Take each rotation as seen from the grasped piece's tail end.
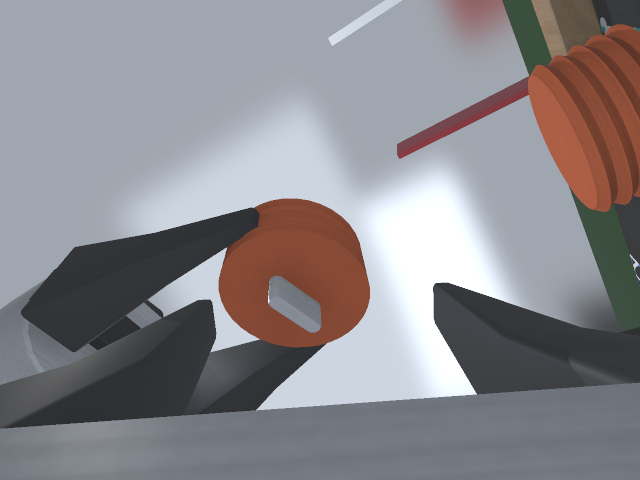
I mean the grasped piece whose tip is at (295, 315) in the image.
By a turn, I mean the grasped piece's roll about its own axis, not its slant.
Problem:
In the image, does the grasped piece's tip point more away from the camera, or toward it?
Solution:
toward

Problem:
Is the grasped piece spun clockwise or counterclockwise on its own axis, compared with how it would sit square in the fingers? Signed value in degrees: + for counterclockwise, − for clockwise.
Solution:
-14

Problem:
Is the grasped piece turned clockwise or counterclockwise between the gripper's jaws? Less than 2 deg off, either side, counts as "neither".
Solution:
clockwise
